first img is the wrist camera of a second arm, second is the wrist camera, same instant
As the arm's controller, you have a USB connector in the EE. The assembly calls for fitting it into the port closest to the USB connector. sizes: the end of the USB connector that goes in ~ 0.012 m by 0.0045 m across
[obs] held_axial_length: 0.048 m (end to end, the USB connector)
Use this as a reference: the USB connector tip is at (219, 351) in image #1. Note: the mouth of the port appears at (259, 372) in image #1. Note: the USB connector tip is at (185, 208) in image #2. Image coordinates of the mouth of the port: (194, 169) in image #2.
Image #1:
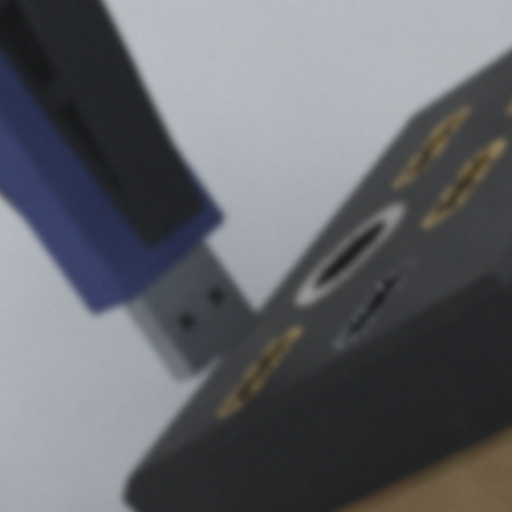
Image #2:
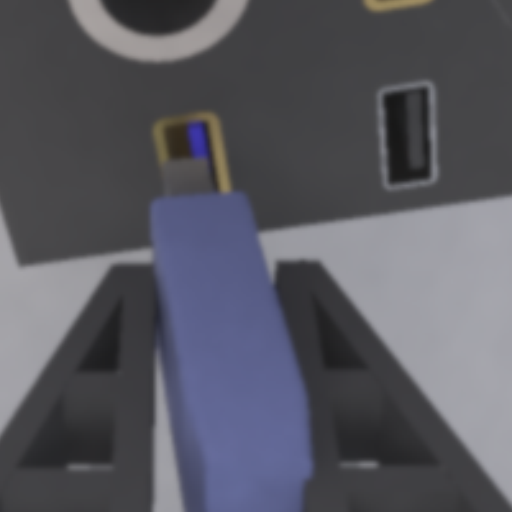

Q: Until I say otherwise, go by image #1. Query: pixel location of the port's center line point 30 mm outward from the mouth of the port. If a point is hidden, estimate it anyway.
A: (80, 188)

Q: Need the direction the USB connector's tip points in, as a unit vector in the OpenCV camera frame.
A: [0.58, 0.81, 0.11]

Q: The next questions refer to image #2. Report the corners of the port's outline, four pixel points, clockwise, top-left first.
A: (161, 126), (208, 118), (224, 211), (180, 217)

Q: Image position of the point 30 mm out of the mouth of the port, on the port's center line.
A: (206, 369)

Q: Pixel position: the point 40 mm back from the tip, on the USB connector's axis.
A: (242, 462)

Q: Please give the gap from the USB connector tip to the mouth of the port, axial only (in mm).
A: 4.9 mm

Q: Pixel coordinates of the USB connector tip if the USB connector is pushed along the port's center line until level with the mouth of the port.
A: (184, 179)

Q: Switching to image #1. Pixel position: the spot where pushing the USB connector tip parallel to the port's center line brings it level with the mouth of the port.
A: (248, 381)

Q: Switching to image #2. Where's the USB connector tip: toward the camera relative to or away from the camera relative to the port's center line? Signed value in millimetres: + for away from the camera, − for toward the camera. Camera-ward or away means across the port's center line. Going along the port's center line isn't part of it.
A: 1.2

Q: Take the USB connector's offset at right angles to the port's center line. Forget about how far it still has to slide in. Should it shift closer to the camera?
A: Yes

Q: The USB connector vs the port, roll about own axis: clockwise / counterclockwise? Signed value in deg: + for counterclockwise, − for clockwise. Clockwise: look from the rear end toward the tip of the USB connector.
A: -8.2

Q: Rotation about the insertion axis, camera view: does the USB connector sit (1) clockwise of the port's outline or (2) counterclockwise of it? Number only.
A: 1

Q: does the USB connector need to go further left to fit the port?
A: no

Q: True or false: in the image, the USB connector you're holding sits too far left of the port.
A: True

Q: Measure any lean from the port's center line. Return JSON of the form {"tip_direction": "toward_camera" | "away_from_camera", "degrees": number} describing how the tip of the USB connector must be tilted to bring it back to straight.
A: {"tip_direction": "toward_camera", "degrees": 7.2}
